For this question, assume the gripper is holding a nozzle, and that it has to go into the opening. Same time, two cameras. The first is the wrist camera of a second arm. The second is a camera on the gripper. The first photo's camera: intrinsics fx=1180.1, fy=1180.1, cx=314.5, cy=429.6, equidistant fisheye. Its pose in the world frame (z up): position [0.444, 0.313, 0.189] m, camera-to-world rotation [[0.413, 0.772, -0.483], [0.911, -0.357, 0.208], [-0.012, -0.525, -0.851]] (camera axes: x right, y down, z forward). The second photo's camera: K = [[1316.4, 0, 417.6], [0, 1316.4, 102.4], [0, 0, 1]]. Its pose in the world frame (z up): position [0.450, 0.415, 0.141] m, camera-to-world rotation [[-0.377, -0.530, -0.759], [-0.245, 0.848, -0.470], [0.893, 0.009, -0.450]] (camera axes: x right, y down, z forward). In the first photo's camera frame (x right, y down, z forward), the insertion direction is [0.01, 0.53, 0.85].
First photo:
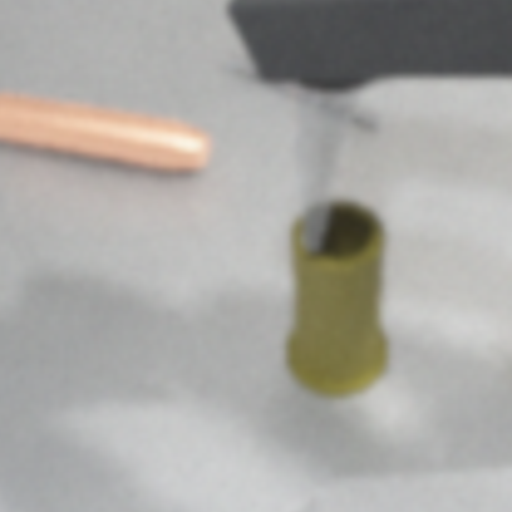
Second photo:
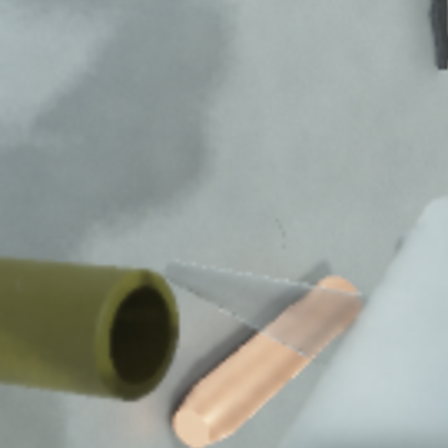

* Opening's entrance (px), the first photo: (338, 232)
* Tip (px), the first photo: (311, 246)
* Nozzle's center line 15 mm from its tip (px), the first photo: (318, 170)
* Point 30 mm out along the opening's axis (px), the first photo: (338, 103)
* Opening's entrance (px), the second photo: (141, 334)
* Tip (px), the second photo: (170, 269)
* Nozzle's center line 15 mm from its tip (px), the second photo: (273, 306)
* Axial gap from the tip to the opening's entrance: 4.6 mm
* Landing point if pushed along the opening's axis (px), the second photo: (140, 267)
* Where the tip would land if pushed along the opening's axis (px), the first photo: (311, 264)
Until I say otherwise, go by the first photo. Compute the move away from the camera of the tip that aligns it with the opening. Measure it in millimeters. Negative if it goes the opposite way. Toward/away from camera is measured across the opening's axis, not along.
7.2
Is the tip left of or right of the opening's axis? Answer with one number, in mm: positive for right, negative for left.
-4.5
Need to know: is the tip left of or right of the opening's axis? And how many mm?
4.5 mm left
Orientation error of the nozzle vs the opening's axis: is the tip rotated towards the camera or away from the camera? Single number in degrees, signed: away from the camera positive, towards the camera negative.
-13
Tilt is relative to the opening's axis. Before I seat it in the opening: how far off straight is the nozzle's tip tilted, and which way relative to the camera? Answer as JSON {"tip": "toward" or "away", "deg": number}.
{"tip": "toward", "deg": 13}
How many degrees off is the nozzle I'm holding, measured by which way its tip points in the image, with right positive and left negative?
-5°
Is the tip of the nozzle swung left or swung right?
It's swung left.
